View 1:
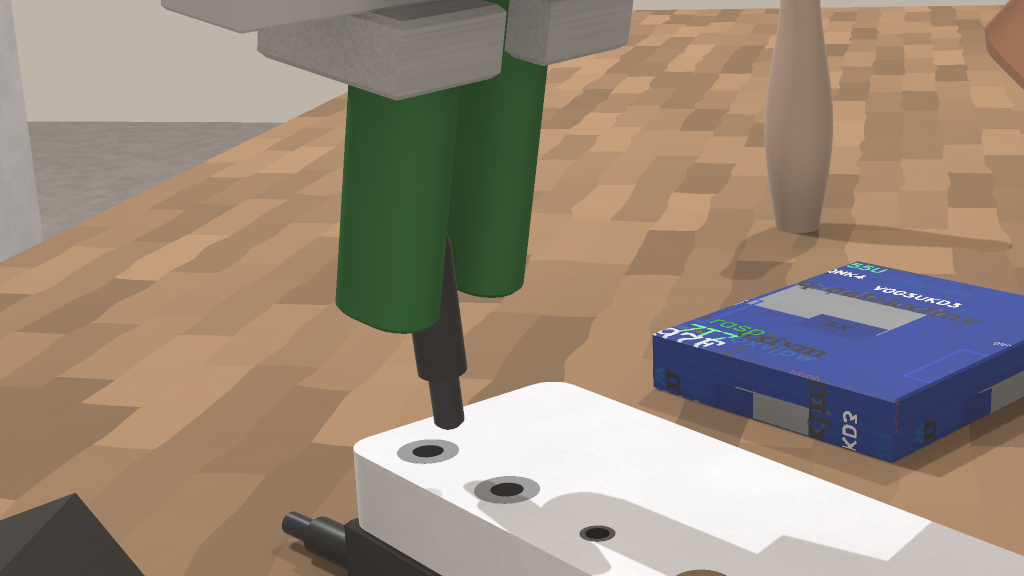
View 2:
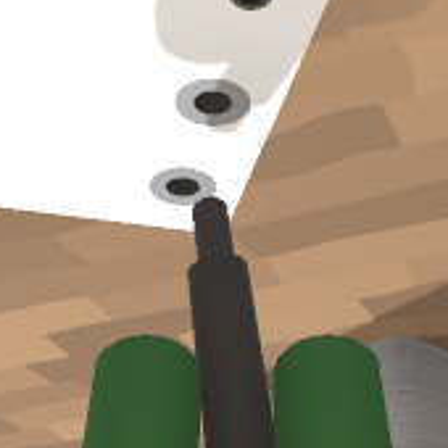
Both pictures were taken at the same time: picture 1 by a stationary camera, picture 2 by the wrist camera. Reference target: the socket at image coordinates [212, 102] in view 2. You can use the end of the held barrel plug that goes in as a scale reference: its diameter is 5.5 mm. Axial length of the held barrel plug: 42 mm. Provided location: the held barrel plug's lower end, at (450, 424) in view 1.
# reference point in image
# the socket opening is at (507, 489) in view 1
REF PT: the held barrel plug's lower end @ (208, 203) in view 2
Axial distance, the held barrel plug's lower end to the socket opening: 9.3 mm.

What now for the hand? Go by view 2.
Swing the held barrel plug's tail end 8 degrees left and 2 degrees away from the camera, pivoting on its tip. Move the held barrel plug 13.0 mm toward the camera. Then slide it straight in.
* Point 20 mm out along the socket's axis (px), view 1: (502, 382)
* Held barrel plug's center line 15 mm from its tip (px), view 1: (439, 349)
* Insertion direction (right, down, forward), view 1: [0.04, 0.96, 0.29]
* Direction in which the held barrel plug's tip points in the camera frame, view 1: [0.10, 0.91, 0.41]
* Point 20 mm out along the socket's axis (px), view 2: (209, 223)
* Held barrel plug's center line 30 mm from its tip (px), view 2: (236, 411)
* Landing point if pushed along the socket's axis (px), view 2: (210, 152)
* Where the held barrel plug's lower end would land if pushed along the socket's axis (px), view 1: (452, 472)
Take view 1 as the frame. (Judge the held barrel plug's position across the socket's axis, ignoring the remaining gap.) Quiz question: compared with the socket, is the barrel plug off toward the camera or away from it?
Away from it
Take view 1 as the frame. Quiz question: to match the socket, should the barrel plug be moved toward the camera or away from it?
Toward it
